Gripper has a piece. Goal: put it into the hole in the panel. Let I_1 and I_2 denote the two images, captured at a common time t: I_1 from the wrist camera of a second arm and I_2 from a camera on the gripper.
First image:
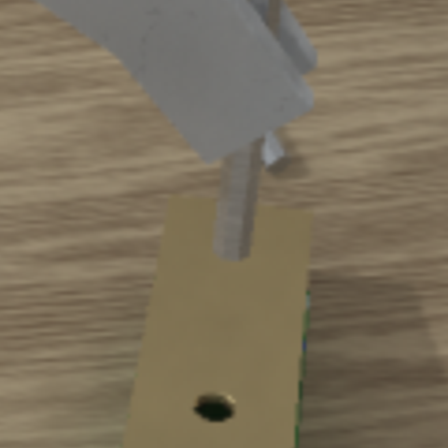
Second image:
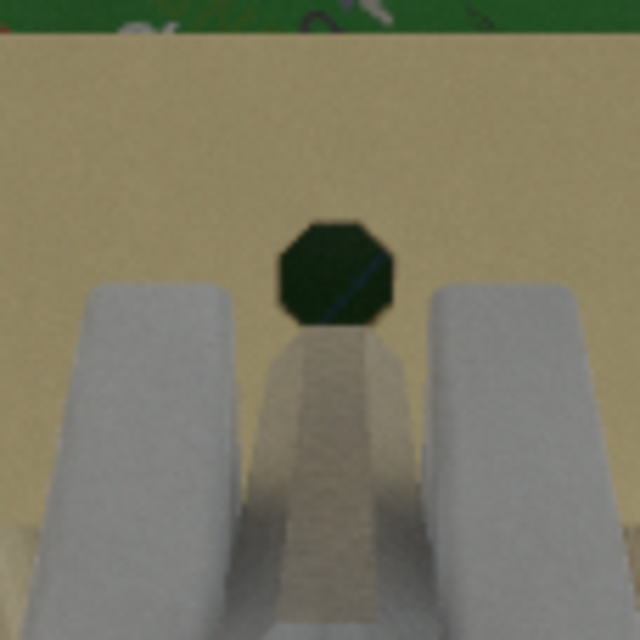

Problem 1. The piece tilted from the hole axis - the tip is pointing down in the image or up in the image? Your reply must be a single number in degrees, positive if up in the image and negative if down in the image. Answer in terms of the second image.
0

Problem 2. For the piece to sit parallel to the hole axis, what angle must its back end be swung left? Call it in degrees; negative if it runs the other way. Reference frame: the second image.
0

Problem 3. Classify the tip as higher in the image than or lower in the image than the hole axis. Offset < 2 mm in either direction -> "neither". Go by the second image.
neither

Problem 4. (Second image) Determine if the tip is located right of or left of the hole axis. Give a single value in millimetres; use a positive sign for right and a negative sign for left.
0.0
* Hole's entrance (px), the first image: [214, 406]
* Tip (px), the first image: [231, 248]
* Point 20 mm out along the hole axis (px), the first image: [223, 332]
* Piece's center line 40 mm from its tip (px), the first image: [254, 52]
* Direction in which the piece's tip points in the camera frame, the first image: [-0.07, 0.66, 0.75]
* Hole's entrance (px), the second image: [335, 280]
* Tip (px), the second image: [336, 390]
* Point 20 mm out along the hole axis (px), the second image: [335, 325]
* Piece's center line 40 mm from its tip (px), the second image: [330, 597]
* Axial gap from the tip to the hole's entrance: 40.4 mm
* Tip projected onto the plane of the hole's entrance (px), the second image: [335, 283]
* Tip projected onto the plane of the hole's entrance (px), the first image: [213, 406]
